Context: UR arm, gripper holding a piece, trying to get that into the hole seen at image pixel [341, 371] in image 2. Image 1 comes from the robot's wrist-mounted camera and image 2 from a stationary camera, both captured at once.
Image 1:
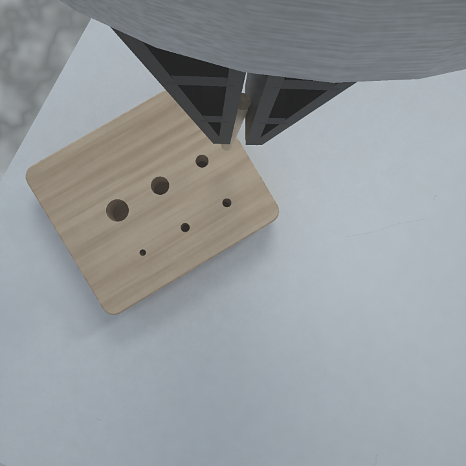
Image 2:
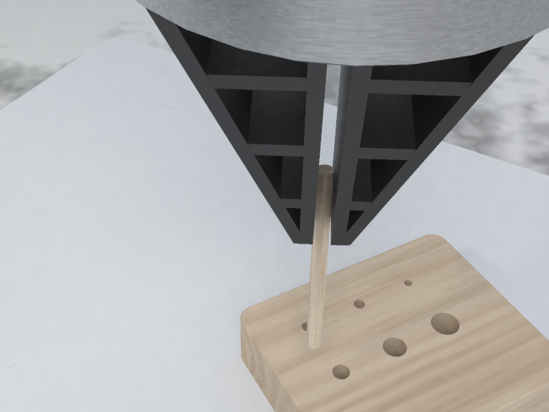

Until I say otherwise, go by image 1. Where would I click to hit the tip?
(226, 145)
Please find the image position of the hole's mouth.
(202, 161)
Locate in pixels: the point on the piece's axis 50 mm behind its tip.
(239, 110)
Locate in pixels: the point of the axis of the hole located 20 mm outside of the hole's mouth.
(202, 150)
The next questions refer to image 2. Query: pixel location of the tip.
(313, 343)
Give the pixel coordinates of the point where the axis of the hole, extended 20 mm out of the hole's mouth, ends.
(346, 327)
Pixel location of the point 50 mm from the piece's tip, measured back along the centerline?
(322, 200)
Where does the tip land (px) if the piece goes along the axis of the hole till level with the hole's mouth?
(310, 379)
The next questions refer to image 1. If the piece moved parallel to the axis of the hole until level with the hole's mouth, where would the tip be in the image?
(224, 154)
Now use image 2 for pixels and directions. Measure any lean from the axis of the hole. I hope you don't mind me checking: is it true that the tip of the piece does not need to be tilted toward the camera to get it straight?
Yes
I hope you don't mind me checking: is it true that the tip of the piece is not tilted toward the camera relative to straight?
No
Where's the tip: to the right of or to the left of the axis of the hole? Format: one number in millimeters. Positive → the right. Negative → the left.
-8.5
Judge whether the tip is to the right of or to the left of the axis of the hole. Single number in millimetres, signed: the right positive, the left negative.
-8.5
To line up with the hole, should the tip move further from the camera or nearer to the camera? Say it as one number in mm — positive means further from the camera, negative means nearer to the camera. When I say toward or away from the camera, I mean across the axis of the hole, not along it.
3.8
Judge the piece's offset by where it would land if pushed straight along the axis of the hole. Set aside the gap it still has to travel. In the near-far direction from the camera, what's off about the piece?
It's too near the camera.
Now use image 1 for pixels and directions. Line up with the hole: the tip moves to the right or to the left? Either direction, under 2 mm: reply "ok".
Left
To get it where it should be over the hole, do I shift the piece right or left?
left
